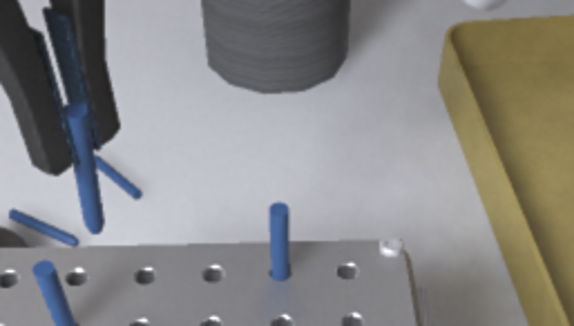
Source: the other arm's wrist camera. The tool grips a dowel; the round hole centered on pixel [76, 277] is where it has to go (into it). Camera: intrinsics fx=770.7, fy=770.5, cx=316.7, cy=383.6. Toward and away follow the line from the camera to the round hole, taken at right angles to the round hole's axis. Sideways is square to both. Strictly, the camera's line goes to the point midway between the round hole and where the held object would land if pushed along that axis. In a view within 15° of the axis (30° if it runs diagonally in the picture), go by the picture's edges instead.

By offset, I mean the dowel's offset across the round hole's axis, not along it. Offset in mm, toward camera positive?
4.5 mm

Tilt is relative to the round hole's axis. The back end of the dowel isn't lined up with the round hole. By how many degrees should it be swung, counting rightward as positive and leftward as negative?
-4.2°

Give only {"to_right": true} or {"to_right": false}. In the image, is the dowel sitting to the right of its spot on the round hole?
{"to_right": true}

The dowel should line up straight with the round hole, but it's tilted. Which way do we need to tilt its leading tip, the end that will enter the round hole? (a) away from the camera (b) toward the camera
b
